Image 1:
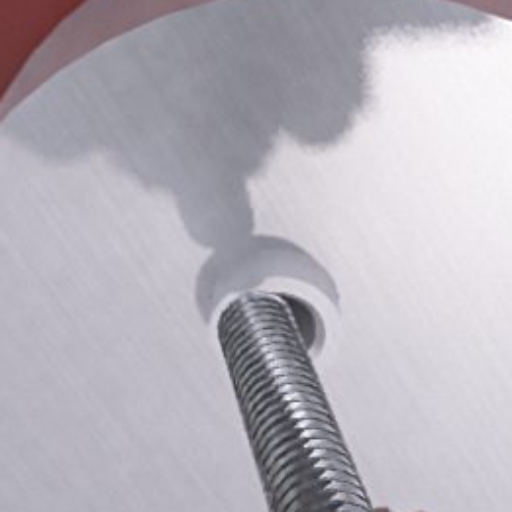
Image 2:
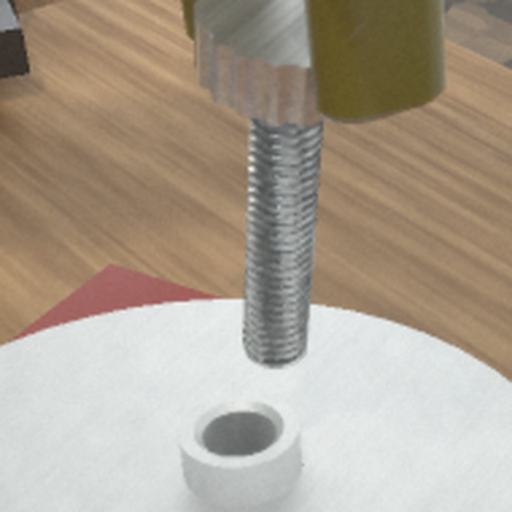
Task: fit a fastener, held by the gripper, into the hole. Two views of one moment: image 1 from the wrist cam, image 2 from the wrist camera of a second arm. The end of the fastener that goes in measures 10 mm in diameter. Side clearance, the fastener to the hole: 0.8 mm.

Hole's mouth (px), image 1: (275, 335)
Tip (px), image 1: (254, 323)
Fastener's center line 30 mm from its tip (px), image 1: (307, 473)
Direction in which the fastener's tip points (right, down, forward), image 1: [-0.28, -0.34, 0.90]
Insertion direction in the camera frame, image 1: [-0.08, -0.36, 0.93]
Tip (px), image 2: (274, 347)
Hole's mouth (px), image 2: (238, 428)
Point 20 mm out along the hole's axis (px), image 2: (226, 321)
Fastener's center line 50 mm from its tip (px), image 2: (289, 71)
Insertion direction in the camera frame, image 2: [0.01, 0.79, 0.62]
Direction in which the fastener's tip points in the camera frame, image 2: [-0.10, 0.67, 0.73]
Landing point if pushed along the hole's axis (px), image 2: (279, 400)
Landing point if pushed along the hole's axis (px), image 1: (255, 281)
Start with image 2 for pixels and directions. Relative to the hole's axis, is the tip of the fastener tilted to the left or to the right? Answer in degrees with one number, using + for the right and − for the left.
-5
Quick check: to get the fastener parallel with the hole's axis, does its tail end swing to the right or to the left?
Left
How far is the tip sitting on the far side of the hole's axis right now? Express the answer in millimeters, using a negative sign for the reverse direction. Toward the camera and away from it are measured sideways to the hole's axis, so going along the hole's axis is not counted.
+6.0
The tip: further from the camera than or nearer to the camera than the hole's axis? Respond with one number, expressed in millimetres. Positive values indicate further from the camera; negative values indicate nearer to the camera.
+6.0
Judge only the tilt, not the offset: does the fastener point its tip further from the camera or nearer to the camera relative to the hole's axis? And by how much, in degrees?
Further, 10°
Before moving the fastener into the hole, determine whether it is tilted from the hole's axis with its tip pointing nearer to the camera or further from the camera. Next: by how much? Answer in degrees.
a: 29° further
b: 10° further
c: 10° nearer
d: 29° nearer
b
